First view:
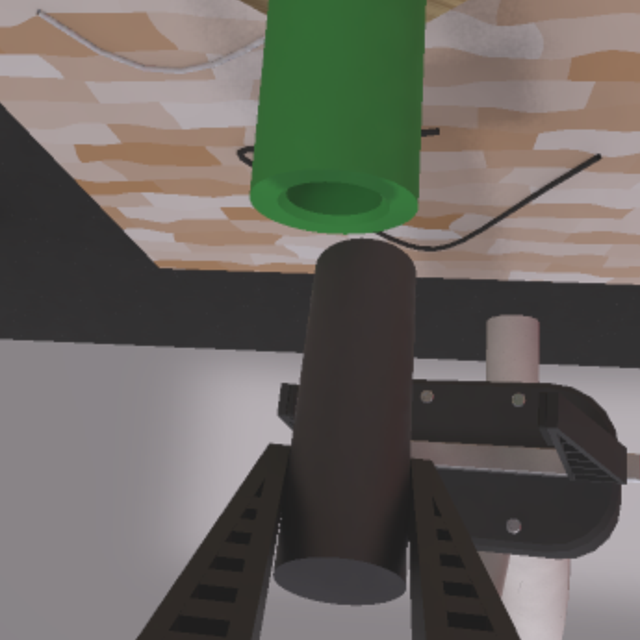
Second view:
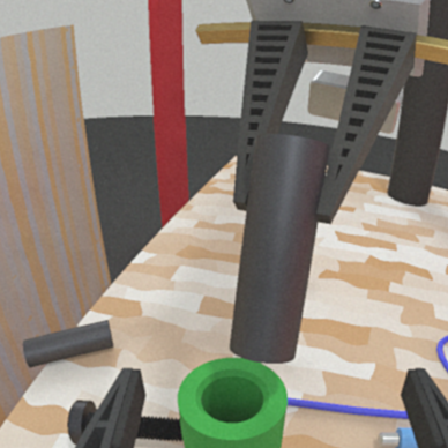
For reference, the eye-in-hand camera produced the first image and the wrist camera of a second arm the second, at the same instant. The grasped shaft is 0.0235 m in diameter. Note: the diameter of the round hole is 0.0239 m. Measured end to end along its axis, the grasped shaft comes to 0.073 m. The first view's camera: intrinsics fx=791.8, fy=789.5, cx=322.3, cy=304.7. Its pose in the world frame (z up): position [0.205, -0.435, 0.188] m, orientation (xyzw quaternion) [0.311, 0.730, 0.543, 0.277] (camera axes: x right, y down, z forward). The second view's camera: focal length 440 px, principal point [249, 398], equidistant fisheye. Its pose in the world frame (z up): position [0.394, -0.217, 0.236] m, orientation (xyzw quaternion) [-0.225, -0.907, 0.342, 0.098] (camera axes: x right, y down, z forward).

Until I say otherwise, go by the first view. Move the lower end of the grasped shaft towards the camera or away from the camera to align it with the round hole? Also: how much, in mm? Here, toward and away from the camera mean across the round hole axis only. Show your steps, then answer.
The first view: tip at [365, 272], round hole at [333, 205]
The second view: tip at [262, 351], round hole at [232, 395]
Let g be the gap along the axis, d the offset away from the first view's camera, and s the offset to the right in the first view
s ≈ 8.6 mm
In the first view it looks 15.2 mm out along the axis: 0.93 g + 0.38 d - 0.01 s = 15.2
In the second view it looks 15.3 mm out along the axis: 0.67 g - 0.69 d - 0.28 s = 15.3
Solving: g = 19.3 mm, d = -6.9 mm
Answer: away, 6.9 mm

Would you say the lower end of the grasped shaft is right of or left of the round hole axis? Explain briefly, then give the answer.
Tip at [365, 272], round hole at [333, 205]
Gap along the axis ≈ 19.3 mm
Pushed straight in, it lands at [369, 196]
Its miss has a component of 35.5 px right
Scale that way ≈ 4.11 px/mm
Offset = 35.5 / 4.11 = 8.6 mm
Answer: right

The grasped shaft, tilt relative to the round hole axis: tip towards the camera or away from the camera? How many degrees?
away, 23 degrees

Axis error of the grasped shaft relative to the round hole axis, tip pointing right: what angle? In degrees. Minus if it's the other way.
2
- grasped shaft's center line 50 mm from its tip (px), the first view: [349, 467]
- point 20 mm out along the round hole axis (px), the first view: [328, 281]
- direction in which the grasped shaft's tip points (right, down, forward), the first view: [0.10, -0.78, 0.62]
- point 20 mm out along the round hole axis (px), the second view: [232, 356]
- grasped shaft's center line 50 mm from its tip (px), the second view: [283, 208]
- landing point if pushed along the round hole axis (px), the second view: [260, 388]

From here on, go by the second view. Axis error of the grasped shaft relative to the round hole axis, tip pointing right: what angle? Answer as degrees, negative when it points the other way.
-6

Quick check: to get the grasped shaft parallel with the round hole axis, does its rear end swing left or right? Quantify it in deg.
left, 6 degrees
